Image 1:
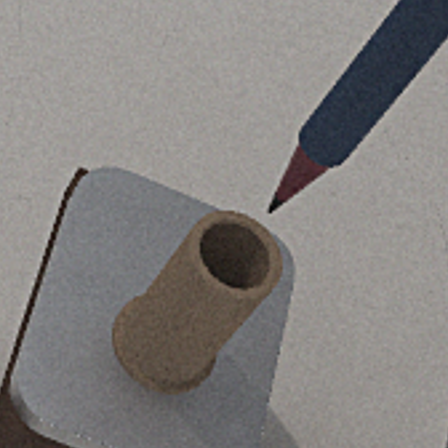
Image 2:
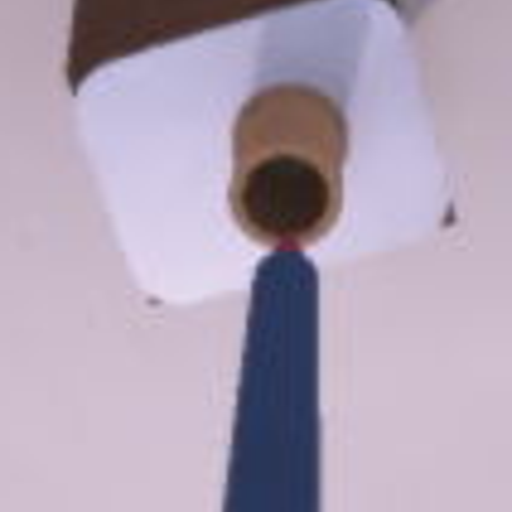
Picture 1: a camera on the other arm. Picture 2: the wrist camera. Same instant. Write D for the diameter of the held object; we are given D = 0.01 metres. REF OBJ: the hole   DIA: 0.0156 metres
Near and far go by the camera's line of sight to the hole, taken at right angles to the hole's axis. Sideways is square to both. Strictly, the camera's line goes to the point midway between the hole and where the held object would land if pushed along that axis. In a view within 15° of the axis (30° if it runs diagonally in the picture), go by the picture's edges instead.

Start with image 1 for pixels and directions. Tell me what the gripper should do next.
It's lined up and straight, so push it straight in.
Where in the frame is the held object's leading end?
(269, 211)
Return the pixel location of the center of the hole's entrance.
(236, 253)
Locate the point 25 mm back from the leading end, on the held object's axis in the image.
(326, 140)
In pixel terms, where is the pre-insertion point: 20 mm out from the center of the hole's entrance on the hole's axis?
(276, 203)
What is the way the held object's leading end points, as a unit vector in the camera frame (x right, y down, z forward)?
[-0.33, 0.47, 0.82]
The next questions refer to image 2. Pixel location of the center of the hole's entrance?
(285, 197)
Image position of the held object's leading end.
(289, 230)
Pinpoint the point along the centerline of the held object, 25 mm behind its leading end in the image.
(285, 283)
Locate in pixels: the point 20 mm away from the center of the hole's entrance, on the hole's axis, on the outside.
(282, 232)
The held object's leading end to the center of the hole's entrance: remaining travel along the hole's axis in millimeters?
18 mm
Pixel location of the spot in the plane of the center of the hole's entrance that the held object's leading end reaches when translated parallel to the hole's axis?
(291, 198)
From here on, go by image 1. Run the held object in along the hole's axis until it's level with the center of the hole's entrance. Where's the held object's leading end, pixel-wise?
(233, 256)
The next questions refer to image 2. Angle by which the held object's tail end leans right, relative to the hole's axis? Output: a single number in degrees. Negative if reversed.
0
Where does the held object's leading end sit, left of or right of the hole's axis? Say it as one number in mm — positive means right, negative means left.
1
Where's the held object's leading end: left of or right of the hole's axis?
right
